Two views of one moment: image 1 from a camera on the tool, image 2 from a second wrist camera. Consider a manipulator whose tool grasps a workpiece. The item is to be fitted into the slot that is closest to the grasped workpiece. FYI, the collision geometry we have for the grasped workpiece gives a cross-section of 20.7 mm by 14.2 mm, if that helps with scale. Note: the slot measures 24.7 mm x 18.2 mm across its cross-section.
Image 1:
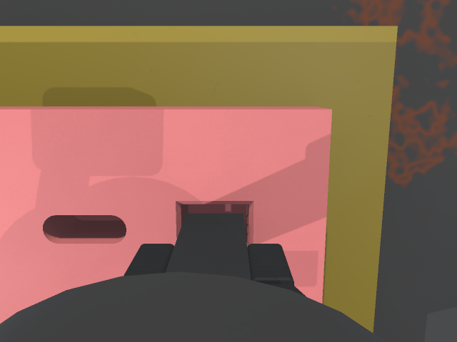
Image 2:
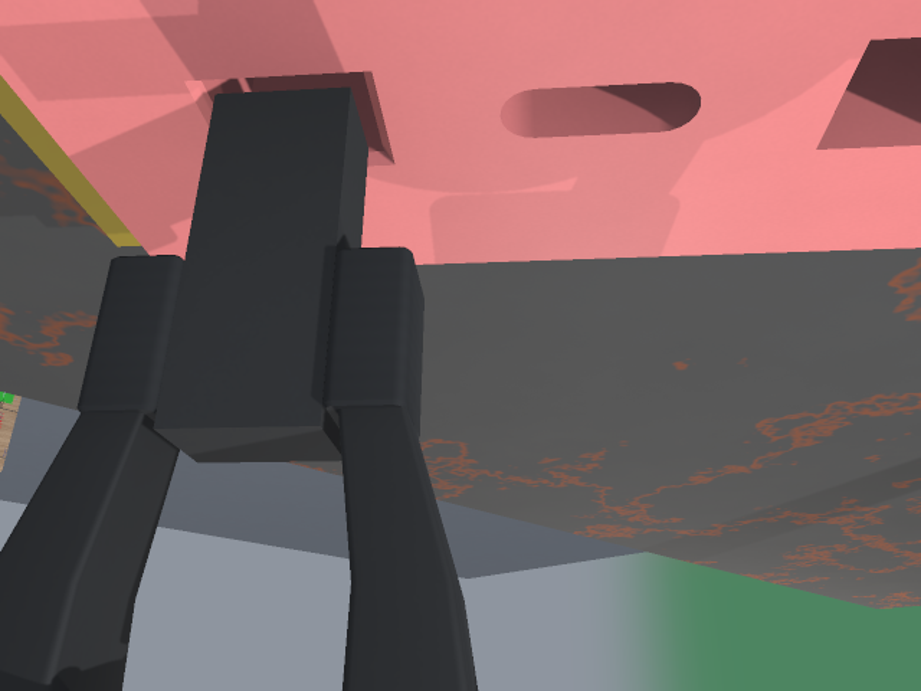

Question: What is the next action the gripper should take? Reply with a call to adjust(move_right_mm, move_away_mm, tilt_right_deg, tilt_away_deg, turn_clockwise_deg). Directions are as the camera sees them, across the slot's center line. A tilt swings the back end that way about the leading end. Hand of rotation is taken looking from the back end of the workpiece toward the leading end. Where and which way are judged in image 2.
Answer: adjust(0.3, 0.9, 0, 0, 0)
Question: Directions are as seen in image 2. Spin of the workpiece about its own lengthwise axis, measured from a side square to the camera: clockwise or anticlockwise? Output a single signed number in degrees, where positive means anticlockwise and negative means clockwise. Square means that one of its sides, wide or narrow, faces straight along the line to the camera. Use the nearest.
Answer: 20
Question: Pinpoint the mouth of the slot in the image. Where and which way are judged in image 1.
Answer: (214, 229)
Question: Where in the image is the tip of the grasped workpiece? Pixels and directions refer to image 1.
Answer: (214, 232)
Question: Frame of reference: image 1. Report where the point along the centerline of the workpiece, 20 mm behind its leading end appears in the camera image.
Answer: (212, 254)
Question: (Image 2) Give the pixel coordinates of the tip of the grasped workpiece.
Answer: (295, 122)
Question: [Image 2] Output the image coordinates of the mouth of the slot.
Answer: (296, 125)
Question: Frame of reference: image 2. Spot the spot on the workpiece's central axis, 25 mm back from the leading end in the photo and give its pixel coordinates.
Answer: (278, 259)
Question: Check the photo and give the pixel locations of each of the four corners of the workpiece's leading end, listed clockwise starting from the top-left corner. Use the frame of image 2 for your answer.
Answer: (215, 93), (350, 86), (368, 148), (245, 154)
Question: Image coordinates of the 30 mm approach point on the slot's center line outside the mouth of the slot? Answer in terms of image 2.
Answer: (276, 291)
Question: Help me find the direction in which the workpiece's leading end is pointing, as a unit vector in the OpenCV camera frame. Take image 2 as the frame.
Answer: [0.01, -0.90, 0.43]
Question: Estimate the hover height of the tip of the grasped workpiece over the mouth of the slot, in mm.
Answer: 0.2
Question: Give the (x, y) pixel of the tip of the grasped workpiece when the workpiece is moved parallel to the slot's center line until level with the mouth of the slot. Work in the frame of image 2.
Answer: (295, 121)
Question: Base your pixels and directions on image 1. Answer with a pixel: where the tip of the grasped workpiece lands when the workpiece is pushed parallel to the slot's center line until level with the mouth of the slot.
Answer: (214, 232)
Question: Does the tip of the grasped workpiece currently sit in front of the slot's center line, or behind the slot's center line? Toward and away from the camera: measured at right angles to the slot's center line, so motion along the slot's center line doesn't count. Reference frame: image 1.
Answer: Behind
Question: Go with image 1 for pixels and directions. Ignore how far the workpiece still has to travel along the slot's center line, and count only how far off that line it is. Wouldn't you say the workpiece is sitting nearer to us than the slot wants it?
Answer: No
